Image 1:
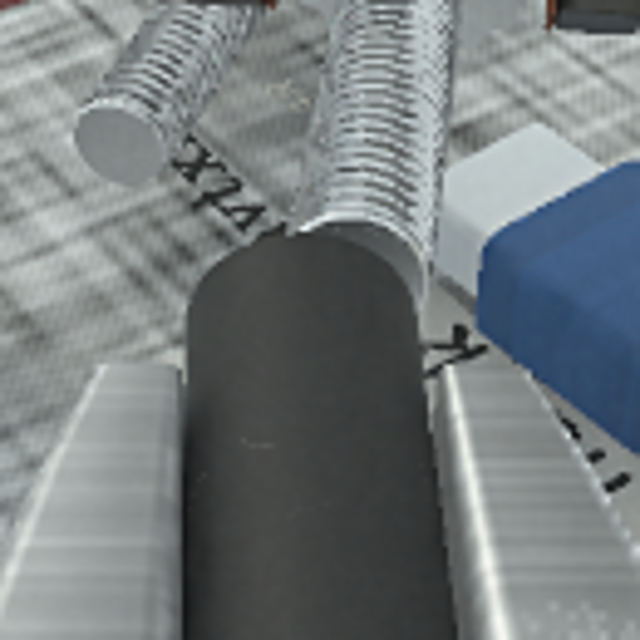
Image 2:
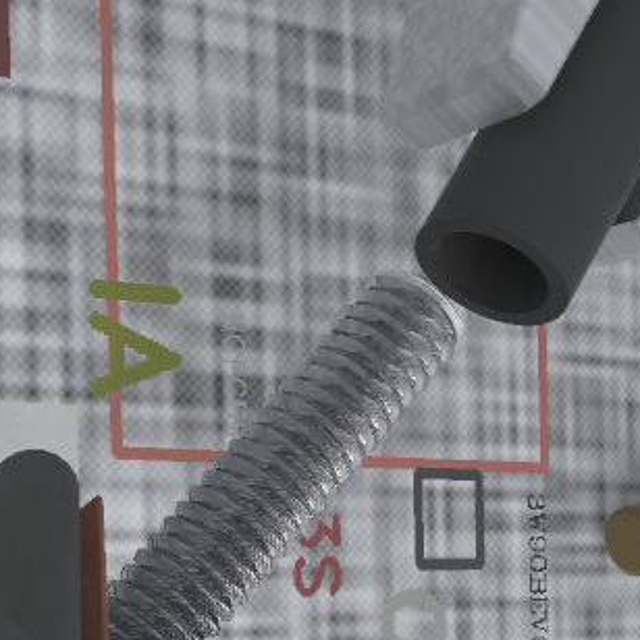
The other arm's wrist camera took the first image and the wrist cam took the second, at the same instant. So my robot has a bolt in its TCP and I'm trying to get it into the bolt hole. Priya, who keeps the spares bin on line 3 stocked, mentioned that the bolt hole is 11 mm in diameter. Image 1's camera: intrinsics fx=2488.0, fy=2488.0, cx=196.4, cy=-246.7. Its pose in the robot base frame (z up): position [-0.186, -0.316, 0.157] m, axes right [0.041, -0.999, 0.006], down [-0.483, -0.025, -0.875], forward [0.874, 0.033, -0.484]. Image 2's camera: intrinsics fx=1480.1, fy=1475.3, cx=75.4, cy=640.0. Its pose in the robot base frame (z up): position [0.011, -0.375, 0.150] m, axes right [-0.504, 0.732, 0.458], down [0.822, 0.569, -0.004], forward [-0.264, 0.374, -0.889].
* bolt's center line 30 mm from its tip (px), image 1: [391, 60]
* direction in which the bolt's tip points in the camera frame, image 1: [-0.15, 0.36, -0.92]
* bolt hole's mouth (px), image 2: [490, 273]

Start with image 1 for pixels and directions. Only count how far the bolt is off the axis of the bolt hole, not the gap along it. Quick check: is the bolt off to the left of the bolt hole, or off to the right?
It's off to the right.

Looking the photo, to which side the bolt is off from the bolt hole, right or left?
Right
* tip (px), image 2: [419, 308]

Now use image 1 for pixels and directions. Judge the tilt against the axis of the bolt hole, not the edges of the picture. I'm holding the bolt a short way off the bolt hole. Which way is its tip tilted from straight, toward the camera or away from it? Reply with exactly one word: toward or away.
toward

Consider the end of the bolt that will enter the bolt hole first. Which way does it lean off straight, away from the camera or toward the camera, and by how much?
Toward the camera, 5°
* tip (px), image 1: [354, 278]

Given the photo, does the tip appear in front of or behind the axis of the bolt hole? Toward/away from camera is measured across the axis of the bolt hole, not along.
behind

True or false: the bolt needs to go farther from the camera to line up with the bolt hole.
False
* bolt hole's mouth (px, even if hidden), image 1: [301, 328]
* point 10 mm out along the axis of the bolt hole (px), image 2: [438, 365]
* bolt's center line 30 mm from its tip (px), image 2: [203, 563]
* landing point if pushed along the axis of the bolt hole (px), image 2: [453, 249]
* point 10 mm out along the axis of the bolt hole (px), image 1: [295, 231]
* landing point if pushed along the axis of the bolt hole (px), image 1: [360, 343]

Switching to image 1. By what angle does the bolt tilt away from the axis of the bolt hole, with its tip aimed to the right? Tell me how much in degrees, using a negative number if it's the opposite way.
-8

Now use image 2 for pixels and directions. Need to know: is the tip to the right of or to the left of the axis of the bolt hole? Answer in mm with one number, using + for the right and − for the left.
-3.8
